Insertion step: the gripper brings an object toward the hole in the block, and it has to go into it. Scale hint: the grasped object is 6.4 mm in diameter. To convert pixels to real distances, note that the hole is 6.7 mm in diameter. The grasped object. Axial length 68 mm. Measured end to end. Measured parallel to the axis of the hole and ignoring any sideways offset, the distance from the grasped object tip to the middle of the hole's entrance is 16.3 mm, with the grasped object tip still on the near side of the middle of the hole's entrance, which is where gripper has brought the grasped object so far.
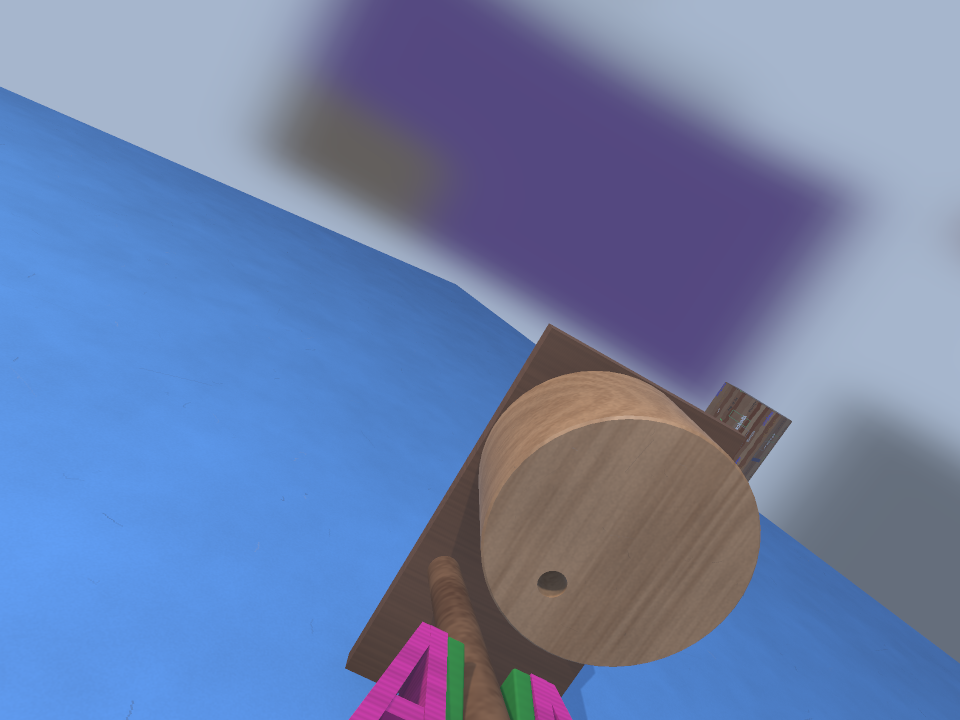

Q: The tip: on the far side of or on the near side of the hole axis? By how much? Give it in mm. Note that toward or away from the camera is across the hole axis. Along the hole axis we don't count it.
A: 15.8 mm to the near side
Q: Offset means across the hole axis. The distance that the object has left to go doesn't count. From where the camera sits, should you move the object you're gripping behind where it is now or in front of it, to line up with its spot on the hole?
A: Behind
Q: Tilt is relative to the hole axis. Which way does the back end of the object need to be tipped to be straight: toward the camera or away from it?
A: The back end needs to be tipped away from the camera.
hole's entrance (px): x=552, y=584
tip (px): x=443, y=572
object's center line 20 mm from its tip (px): x=453, y=613
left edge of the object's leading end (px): x=427, y=574
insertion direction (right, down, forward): [-0.01, -0.24, 0.97]
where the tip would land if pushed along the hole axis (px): x=447, y=528
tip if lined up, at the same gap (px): x=563, y=634
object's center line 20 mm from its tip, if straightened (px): x=438, y=646
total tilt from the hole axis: 17°
